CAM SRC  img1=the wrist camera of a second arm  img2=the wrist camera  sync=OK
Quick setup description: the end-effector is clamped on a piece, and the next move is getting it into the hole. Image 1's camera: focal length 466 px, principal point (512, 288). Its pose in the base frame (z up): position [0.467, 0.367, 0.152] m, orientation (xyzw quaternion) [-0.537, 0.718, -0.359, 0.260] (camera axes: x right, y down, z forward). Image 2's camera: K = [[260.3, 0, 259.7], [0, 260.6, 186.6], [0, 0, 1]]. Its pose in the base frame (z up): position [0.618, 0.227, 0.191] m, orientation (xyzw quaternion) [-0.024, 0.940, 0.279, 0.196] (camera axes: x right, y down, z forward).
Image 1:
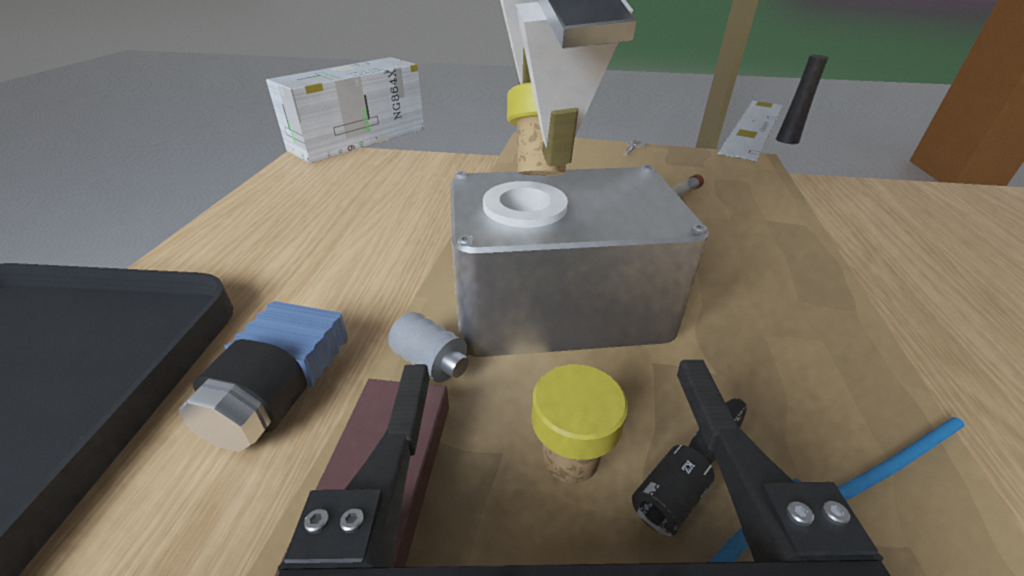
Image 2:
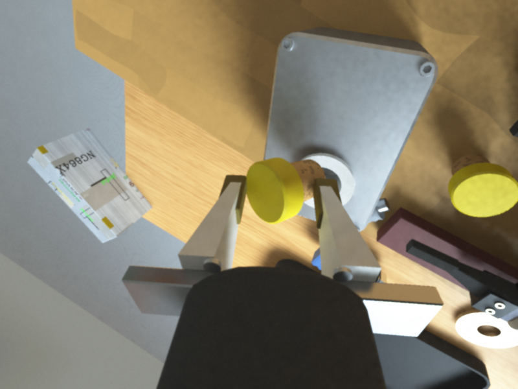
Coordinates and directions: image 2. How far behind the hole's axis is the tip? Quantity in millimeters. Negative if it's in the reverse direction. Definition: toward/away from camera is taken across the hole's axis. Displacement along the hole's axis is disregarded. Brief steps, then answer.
Image 2: tip at (310, 177), hole at (321, 184)
Image 1: tip at (541, 173), hole at (525, 199)
Let g be the gap along the axis, d the offset away from image 2's camera, and s the offset to the right in image 2
s ≈ -7.0 mm
In image 2 it looks -1.2 mm out along the axis: 0.54 g + 0.84 d + 0.03 s = -1.2
In image 1 it looks 11.1 mm out along the axis: 0.89 g - 0.02 d - 0.45 s = 11.1
Solving: g = 8.8 mm, d = -6.8 mm
Answer: -6.8

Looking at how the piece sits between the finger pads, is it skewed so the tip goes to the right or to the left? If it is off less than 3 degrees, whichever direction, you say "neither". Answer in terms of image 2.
Right

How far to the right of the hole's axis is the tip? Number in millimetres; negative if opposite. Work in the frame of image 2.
-7.0

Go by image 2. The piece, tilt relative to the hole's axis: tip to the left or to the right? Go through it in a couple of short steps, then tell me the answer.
Tip at (310, 177)
30 mm back along its center line: (268, 192)
If it were straight, that would be at (295, 209)
The difference has a component of 32.0 px to the left
At about 2.15 px/mm, that's 32.0 / 2.15 = 14.9 mm
Its rear end leans asin(14.9 / 30) = 30° that way, so its tip points to the right
Answer: Right
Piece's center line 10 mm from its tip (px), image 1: (542, 149)
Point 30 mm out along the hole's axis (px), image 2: (309, 215)
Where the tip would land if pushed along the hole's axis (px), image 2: (314, 170)
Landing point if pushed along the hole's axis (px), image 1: (540, 192)
